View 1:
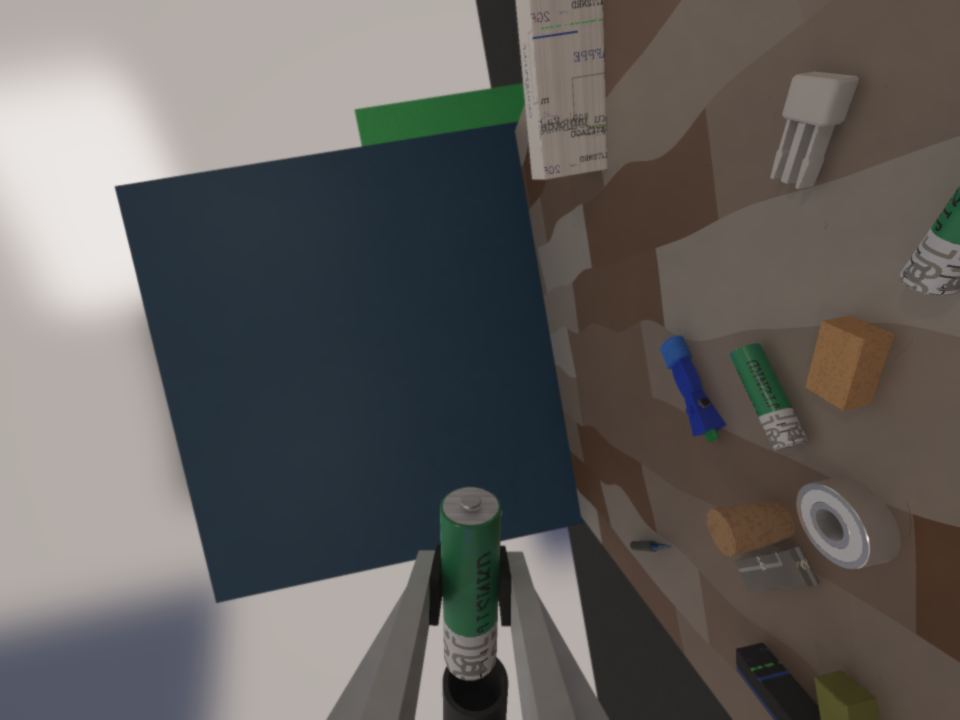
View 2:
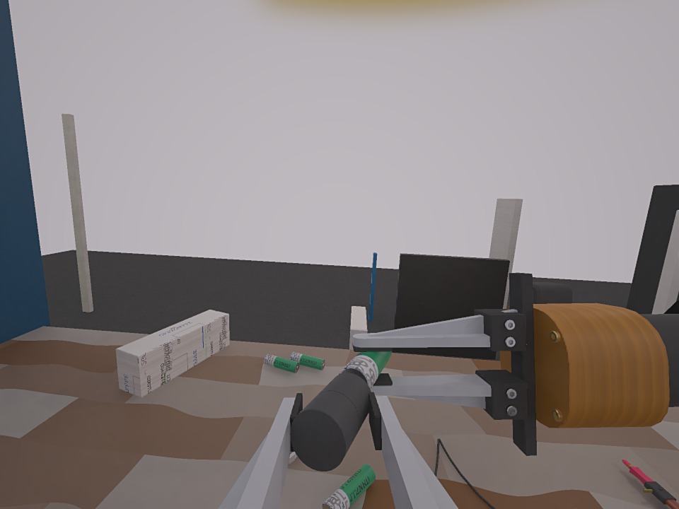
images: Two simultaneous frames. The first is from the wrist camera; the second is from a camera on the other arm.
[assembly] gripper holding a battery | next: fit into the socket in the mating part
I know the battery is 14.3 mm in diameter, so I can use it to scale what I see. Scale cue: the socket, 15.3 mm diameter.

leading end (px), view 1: [470, 654]
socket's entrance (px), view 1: [475, 680]
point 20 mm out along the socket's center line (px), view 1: [476, 629]
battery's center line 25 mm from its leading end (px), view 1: [470, 585]
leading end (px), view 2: [352, 383]
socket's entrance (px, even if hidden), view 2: [349, 396]
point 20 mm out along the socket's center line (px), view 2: [363, 377]
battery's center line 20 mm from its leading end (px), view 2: [365, 367]
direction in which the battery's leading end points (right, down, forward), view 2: [-0.36, 0.00, -0.93]
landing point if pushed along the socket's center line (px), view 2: [346, 391]
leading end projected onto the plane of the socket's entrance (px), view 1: [470, 675]
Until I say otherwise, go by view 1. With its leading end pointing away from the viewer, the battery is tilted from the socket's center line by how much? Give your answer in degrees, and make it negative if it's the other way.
0.0
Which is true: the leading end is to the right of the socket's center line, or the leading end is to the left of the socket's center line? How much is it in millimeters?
1.5 mm left
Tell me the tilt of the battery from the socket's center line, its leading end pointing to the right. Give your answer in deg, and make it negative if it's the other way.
0.5
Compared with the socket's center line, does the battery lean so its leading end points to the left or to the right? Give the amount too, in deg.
0.5 deg right
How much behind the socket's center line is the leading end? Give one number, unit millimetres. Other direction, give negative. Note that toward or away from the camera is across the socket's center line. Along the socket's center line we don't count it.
1.5
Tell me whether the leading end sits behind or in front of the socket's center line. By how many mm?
1.5 mm behind
